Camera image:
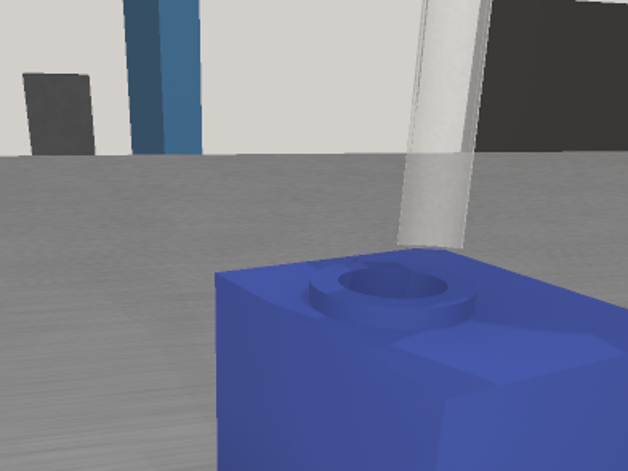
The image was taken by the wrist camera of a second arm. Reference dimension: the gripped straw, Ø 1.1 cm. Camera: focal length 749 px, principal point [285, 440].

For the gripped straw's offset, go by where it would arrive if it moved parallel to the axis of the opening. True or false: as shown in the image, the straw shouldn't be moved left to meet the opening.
False

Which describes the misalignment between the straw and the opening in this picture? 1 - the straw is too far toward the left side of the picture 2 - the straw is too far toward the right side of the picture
2

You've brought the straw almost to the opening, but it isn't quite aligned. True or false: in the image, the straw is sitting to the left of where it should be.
False

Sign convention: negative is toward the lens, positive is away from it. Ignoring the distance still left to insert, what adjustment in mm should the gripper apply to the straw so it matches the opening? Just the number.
3.9

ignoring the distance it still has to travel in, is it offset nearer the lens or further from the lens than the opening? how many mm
nearer the lens, 3.9 mm

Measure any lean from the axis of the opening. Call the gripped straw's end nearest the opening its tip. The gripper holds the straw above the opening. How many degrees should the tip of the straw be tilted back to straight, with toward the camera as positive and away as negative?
-16°
